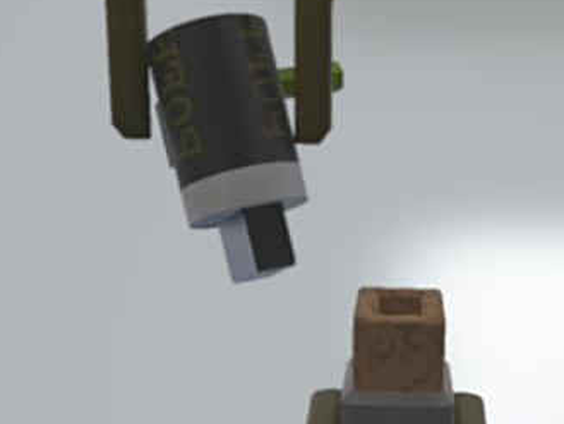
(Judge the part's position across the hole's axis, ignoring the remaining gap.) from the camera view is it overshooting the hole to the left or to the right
to the left

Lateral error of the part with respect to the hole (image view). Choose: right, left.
Left

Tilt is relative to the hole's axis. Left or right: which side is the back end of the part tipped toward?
Left

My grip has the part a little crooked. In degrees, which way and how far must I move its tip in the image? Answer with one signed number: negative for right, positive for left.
14°

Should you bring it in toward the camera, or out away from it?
In toward the camera

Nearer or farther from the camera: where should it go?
nearer

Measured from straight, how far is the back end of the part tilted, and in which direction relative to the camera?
15°, away from the camera

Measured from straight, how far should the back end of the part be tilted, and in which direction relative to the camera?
15°, toward the camera
